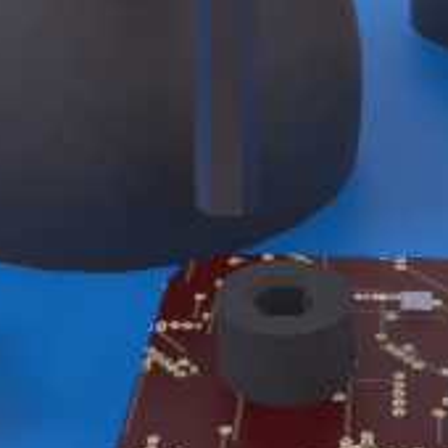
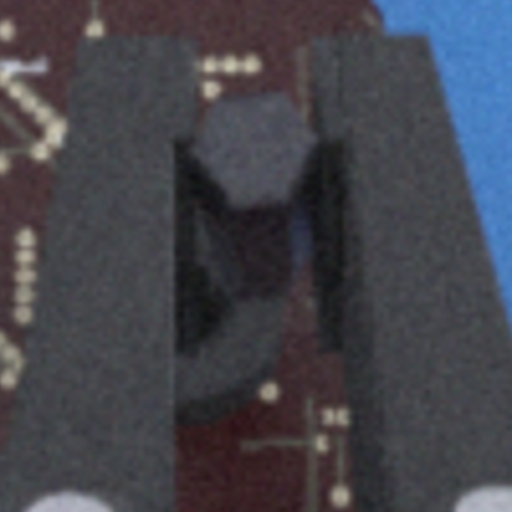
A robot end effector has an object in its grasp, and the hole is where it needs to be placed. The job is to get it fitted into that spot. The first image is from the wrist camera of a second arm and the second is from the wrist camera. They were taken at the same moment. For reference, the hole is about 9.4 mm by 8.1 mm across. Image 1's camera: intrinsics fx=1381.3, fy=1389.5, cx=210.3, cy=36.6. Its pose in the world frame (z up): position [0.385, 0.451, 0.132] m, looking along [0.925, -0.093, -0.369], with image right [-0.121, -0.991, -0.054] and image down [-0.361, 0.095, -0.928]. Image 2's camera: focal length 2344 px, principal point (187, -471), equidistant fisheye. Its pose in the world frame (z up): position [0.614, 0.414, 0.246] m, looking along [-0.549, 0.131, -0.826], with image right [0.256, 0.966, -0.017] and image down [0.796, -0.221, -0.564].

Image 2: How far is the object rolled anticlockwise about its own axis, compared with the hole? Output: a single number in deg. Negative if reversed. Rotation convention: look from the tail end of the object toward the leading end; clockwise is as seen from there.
5
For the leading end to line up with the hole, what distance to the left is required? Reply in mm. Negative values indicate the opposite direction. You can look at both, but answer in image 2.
8
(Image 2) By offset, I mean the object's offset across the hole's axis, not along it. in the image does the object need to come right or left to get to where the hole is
left
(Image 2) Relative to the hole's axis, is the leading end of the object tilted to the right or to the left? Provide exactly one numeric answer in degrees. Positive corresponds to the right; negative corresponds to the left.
1
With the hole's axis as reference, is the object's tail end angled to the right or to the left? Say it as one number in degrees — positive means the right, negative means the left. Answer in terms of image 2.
-1
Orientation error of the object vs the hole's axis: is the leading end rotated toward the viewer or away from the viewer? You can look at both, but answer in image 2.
away
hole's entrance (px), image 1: (284, 295)
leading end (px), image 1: (227, 210)
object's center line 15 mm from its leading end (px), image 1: (226, 106)
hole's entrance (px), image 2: (181, 301)
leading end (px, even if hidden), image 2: (261, 258)
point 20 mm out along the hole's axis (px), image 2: (177, 242)
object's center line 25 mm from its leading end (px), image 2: (259, 220)
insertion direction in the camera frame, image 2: [0.02, 0.56, 0.83]
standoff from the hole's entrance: 14 mm
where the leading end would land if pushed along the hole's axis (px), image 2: (259, 298)
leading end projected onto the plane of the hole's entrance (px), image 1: (232, 295)
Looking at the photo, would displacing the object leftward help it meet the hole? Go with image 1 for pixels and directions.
No
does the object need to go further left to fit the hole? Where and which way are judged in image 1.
no
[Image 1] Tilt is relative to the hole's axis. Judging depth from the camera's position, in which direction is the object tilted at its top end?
Away from the camera's position
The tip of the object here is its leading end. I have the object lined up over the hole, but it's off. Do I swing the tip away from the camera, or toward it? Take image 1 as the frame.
Away from the camera.
